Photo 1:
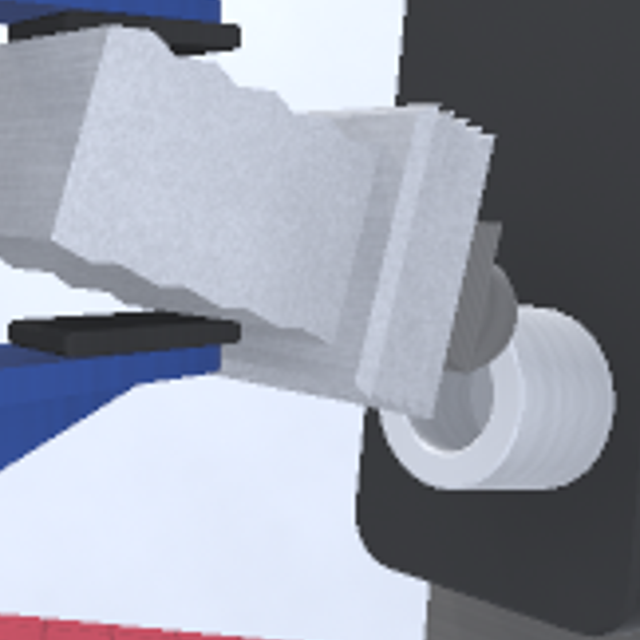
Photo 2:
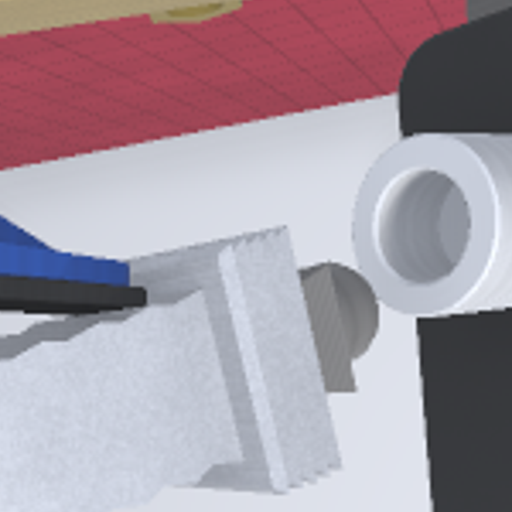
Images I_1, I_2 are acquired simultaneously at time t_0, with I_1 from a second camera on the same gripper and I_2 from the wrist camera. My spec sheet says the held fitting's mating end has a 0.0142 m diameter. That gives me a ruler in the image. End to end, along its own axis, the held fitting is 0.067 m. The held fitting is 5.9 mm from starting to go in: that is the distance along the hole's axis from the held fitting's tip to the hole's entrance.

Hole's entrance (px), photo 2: (419,227)
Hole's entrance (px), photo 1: (444,392)
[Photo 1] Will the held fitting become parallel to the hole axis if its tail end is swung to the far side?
Yes
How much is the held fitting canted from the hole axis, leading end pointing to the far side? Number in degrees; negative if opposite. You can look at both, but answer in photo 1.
2
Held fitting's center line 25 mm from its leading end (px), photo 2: (211,359)
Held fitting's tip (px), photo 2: (344,308)
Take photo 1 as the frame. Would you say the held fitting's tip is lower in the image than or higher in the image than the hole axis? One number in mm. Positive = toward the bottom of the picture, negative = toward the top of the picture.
-9.3
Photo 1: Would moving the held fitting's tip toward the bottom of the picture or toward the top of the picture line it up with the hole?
Down
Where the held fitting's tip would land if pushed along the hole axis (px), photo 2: (373,305)
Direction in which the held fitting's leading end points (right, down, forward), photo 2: [0.81, -0.32, 0.49]
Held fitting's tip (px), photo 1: (475,319)
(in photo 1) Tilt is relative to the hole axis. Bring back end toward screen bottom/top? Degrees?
Toward screen bottom, 10°
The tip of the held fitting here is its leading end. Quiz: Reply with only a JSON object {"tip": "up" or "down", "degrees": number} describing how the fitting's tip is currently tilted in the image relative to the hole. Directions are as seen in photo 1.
{"tip": "down", "degrees": 10}
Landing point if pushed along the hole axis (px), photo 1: (507,322)
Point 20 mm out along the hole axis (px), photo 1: (329,385)
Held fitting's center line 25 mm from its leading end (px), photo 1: (330,261)
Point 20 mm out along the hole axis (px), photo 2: (313,232)
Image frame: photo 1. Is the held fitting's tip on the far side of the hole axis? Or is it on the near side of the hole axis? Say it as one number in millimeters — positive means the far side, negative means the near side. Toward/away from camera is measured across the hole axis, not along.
-9.4
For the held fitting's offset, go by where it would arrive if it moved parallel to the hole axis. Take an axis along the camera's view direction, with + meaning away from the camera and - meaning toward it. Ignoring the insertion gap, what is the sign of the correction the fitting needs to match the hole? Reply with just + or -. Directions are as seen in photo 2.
-
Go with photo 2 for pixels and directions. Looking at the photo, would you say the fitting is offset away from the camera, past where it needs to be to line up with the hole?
Yes
